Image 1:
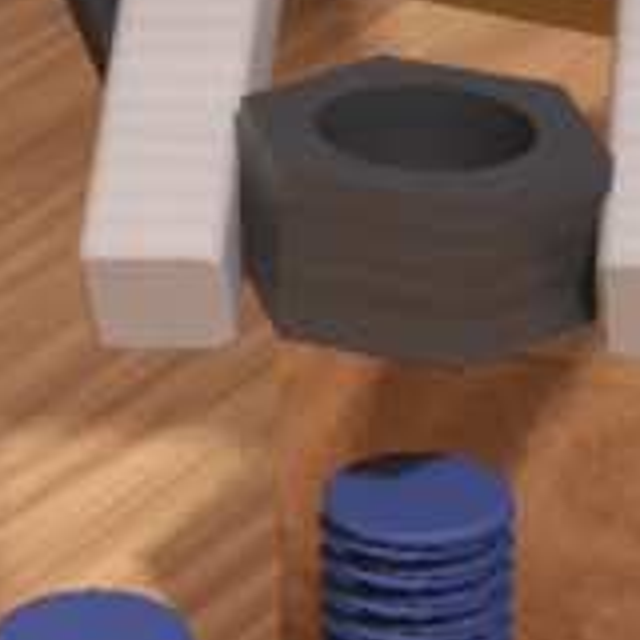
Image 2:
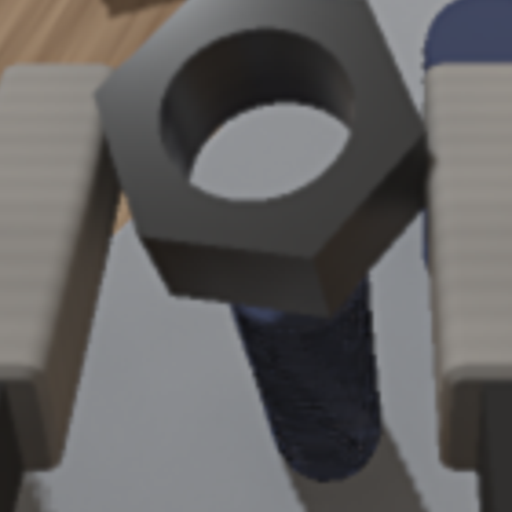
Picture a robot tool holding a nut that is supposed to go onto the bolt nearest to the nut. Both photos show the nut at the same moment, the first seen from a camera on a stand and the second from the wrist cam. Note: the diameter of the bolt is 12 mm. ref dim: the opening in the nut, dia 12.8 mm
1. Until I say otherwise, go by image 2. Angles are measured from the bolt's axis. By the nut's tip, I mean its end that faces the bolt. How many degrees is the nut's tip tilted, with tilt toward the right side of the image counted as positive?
2.8°

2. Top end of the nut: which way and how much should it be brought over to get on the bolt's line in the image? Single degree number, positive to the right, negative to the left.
2.8°

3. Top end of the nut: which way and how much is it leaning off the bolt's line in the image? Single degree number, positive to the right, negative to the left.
-2.8°
